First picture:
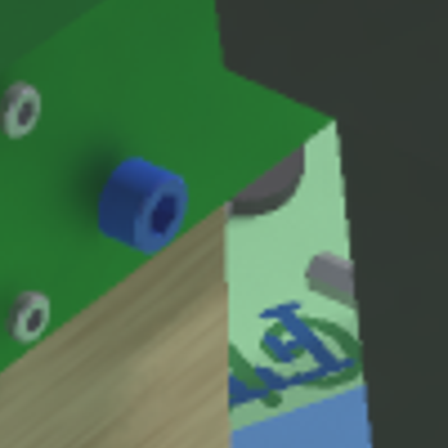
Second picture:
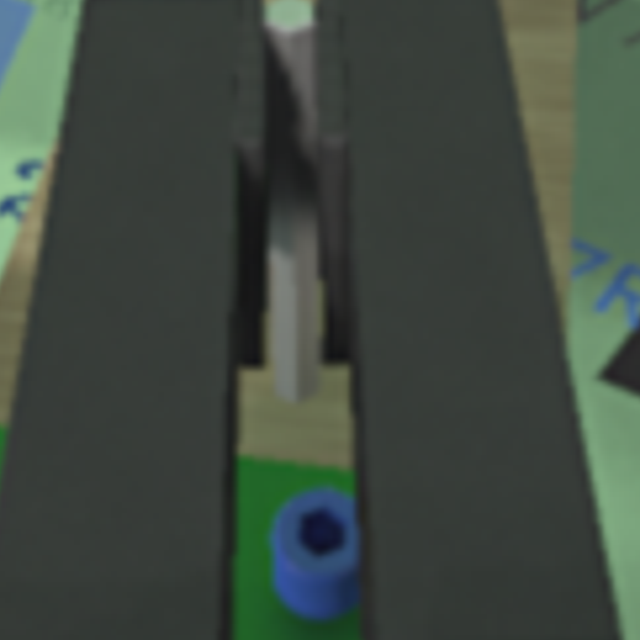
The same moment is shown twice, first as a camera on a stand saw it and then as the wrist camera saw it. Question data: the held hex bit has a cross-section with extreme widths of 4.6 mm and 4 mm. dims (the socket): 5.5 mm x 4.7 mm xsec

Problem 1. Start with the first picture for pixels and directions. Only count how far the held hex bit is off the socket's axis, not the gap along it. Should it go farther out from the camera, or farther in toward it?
Farther in toward the camera, 1.7 mm.
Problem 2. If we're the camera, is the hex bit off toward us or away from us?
away from us
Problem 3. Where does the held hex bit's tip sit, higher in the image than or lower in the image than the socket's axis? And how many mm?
higher, 1.4 mm
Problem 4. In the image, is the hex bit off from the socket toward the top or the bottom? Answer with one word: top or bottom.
top
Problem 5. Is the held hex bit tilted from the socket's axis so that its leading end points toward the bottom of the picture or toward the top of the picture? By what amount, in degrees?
Can't tell exactly from this view: probably between 8.0° up and 21.0° down. A closer look or another angle would help.
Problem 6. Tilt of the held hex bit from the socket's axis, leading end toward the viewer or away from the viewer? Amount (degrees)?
Unclear from this view: probably between 20.0° toward and 10.0° away. A closer look or another angle would help.
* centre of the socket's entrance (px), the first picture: [163, 215]
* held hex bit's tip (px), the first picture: [315, 269]
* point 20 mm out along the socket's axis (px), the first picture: [308, 280]
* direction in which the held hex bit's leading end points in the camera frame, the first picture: [-0.78, -0.34, 0.53]
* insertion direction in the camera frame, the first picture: [-0.78, -0.34, 0.53]
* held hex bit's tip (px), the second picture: [296, 383]
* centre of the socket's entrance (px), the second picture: [322, 531]
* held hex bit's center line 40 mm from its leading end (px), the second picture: [290, 34]
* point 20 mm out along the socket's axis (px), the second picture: [320, 382]
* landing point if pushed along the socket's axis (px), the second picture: [299, 527]
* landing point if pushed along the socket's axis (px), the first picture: [175, 206]
